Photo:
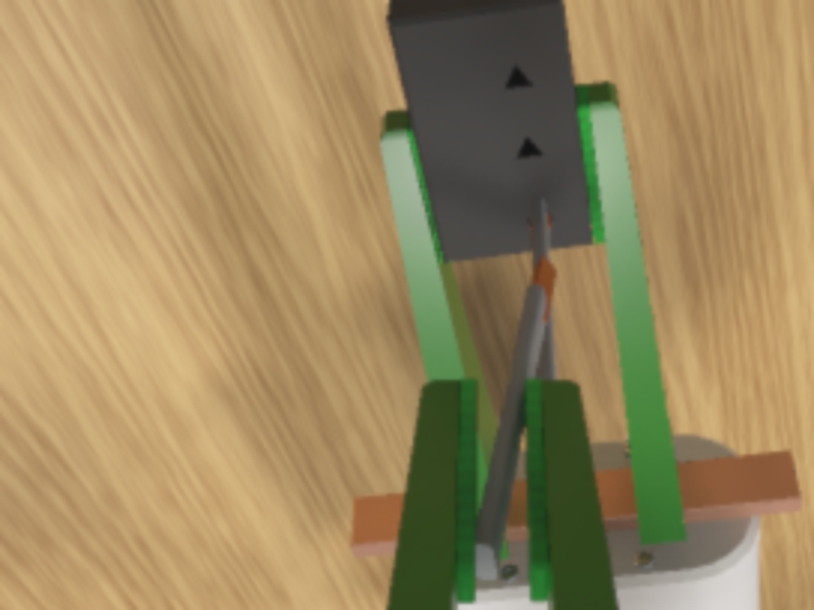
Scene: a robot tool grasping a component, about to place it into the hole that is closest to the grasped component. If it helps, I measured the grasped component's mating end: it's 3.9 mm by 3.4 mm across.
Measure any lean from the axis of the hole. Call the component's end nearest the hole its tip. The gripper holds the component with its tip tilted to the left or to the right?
The tip is tilted to the right.
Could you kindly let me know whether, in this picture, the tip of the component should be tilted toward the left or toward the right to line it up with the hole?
The tip should be tilted toward the left.
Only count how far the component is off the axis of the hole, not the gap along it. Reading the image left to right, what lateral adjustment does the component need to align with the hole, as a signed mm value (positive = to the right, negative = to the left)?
-1.8 mm
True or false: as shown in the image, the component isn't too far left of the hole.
True
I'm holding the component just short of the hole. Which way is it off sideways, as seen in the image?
Right.
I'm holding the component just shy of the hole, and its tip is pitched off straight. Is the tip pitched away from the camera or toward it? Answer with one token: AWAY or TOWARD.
TOWARD
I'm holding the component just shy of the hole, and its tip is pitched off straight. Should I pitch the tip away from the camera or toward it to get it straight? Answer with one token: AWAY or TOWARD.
AWAY
